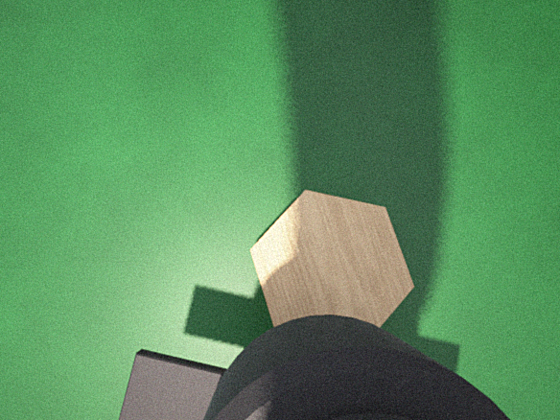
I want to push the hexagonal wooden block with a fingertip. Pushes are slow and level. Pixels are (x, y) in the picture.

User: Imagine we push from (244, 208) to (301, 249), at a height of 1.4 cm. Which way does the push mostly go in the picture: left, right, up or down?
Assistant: right

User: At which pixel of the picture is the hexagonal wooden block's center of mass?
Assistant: (326, 267)

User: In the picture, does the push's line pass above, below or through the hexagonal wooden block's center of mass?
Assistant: Through it

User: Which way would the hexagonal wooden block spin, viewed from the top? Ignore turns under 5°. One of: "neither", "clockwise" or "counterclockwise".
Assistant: neither
